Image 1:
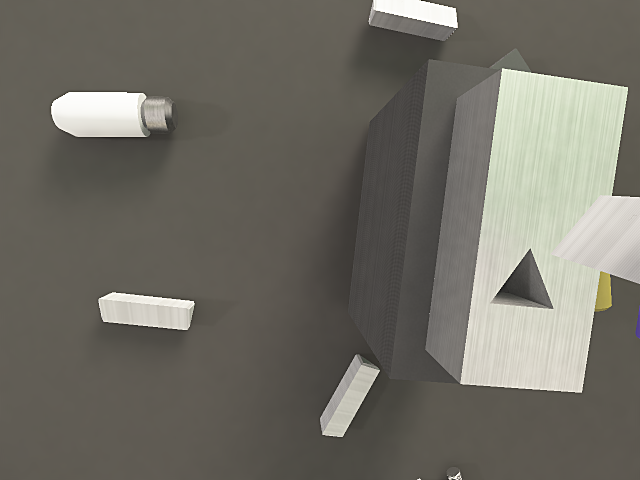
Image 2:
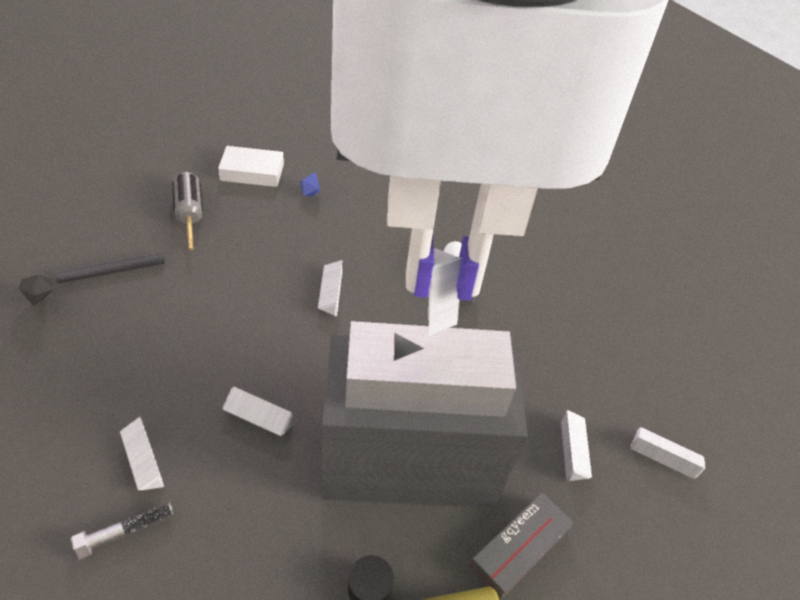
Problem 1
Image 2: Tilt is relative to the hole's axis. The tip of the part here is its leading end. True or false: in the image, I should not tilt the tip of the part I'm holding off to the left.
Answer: False
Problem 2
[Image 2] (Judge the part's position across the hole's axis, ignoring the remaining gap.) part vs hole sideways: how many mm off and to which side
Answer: 14 mm, right
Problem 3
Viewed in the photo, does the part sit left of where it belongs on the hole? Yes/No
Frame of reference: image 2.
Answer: No
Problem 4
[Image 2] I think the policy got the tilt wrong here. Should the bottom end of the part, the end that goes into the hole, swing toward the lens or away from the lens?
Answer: away
